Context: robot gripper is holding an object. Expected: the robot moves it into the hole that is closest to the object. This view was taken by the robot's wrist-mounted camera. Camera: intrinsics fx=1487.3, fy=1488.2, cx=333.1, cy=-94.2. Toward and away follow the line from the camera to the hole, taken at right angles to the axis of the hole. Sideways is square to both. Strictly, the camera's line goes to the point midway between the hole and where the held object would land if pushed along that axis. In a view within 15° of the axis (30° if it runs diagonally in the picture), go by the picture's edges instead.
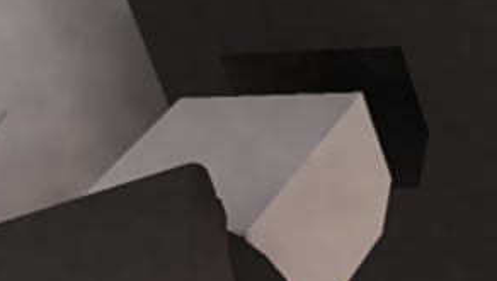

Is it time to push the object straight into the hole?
Yes. It's lined up and straight, so slide it straight in.

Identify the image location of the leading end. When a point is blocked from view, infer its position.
(294,163)

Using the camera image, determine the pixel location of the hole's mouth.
(330,120)

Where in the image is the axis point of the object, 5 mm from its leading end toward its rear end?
(262,201)

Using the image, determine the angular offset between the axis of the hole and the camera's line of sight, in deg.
44.5

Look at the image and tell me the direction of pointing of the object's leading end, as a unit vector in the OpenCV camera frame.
[0.45, -0.43, 0.78]

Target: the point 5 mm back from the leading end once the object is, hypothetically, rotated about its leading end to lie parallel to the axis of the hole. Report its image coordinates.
(262,201)

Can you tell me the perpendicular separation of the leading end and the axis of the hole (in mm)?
0

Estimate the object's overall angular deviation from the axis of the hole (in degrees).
0.0
